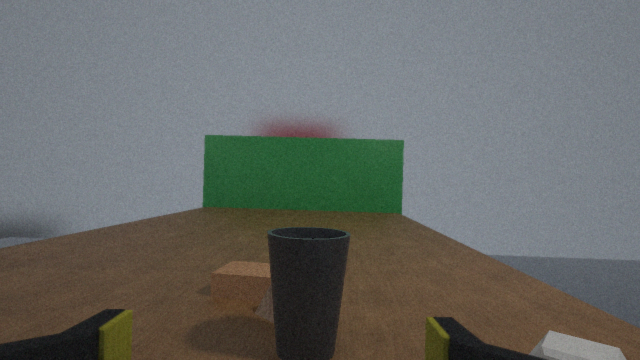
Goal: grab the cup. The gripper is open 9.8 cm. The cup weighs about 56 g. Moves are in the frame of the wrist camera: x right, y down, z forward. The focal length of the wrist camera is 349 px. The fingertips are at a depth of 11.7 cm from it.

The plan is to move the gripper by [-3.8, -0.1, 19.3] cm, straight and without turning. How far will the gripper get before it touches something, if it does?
About 13.9 cm
